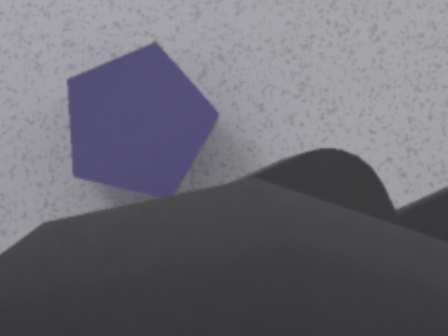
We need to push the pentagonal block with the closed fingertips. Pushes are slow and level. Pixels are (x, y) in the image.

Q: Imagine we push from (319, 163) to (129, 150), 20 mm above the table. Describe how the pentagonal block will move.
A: It slides, and turns clockwise by about 35° (seen from above).
